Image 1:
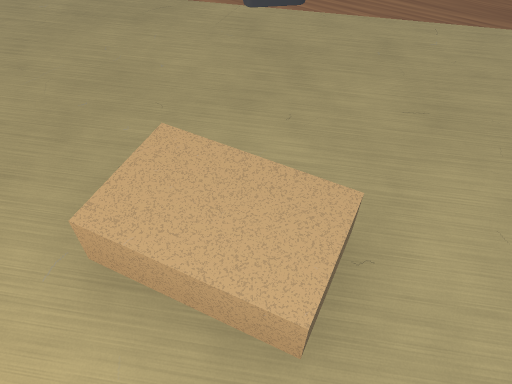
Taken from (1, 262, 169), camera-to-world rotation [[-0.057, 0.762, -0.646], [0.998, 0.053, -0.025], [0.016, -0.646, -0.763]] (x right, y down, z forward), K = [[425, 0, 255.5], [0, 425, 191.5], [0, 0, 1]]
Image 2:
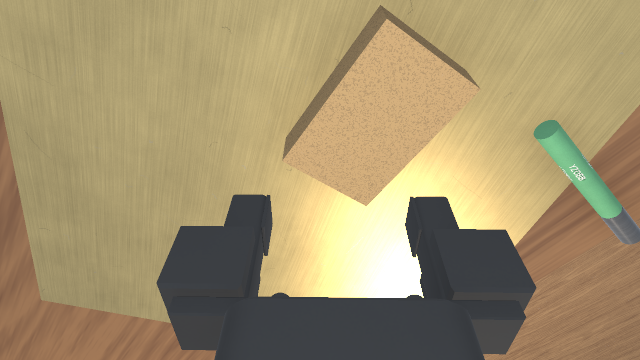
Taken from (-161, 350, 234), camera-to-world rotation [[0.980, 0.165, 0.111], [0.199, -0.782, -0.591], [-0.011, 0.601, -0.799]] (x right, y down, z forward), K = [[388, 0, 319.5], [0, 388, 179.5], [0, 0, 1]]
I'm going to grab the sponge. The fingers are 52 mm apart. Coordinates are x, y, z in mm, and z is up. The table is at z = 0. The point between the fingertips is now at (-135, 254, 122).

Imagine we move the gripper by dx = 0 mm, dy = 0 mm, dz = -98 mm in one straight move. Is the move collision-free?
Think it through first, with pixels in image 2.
Path of the gripper's tip: (339, 209) to (334, 99)
Height above the table: 122 mm to 24 mm
After 93 mm, a finger hits the sponge at (406, 94).
Answer: No

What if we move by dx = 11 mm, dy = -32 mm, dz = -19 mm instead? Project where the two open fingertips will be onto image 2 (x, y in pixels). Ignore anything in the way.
(289, 235) and (399, 237)

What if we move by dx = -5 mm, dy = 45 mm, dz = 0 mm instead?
(273, 101) and (439, 103)
